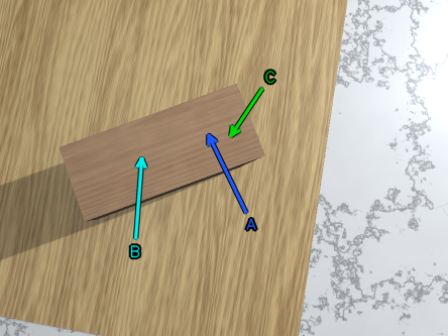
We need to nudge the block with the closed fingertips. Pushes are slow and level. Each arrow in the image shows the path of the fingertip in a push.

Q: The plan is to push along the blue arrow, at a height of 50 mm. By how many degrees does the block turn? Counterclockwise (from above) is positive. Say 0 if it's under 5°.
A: 25
